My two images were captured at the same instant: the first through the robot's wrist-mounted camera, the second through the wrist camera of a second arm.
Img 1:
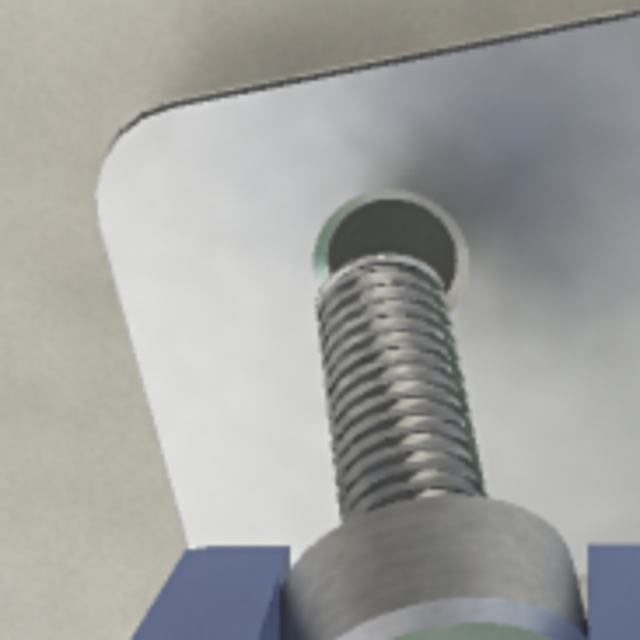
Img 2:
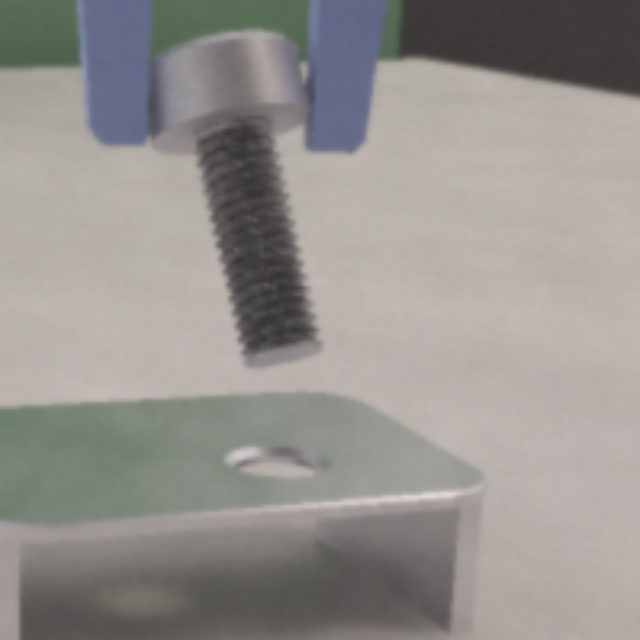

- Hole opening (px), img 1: x=391, y=264
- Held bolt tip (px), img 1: x=380, y=299
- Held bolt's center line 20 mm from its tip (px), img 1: x=413, y=506
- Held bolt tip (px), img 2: x=284, y=358
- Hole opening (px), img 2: x=278, y=461
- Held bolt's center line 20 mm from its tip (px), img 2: x=245, y=190
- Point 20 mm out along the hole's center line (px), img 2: x=287, y=295
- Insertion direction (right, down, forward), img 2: [-0.07, 0.94, 0.33]
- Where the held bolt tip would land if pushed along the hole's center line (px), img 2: x=278, y=465
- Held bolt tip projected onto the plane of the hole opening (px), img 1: x=395, y=245

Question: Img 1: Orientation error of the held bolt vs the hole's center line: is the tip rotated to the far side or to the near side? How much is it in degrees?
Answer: 21° to the near side

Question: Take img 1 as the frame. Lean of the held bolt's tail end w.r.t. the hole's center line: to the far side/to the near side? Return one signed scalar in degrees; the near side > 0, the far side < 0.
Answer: -21

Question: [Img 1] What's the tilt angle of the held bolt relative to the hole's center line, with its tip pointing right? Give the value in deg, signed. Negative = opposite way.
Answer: -17

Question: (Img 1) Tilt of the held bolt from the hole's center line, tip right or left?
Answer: Left

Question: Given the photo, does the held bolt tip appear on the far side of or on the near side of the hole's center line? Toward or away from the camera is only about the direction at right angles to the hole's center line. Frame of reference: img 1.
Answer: Near side

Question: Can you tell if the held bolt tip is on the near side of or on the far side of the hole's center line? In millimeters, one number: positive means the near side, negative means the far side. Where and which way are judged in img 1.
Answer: 2

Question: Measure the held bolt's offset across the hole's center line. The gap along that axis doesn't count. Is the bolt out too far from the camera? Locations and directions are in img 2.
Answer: No

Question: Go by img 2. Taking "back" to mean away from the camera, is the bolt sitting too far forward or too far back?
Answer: too far forward
